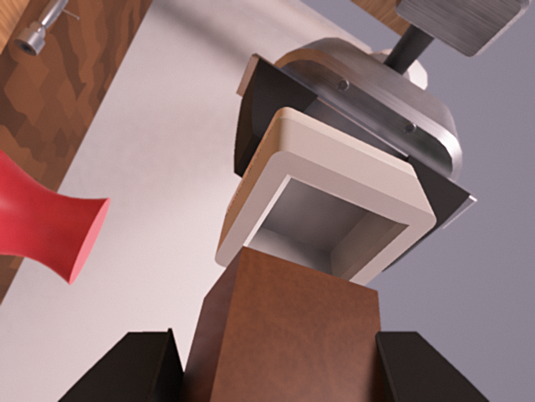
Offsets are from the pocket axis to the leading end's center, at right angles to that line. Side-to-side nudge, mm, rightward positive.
8.2 mm
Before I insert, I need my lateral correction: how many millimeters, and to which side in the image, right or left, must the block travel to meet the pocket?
8.2 mm, right
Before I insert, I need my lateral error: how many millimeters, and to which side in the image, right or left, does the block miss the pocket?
8.2 mm, left
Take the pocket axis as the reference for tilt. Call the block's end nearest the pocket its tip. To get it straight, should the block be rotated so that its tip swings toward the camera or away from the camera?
Away from the camera
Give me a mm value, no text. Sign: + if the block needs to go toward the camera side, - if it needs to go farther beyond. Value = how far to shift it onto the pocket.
-10.1
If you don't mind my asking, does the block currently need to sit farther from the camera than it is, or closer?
farther
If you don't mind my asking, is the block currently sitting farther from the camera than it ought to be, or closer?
closer
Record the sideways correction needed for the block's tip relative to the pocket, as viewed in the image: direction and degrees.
Left, 4°
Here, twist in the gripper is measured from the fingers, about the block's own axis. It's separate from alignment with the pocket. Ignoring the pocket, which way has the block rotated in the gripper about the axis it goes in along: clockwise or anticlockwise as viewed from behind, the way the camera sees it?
clockwise
